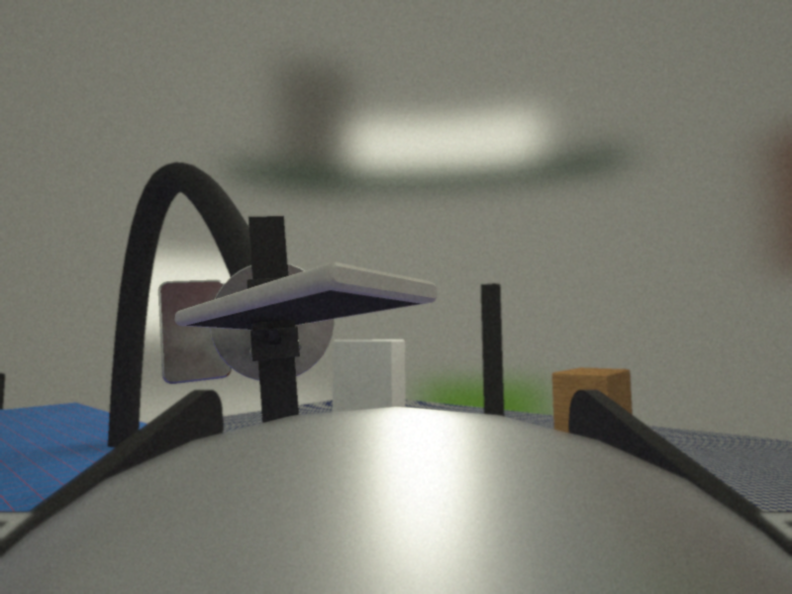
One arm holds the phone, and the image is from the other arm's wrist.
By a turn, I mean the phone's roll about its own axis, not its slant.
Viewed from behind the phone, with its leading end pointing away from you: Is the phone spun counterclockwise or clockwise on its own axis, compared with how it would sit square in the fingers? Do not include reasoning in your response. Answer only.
Counterclockwise

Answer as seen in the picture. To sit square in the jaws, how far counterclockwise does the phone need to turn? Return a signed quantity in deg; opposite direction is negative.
7

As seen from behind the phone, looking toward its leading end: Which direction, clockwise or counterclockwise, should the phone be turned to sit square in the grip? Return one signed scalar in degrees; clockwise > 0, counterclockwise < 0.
7
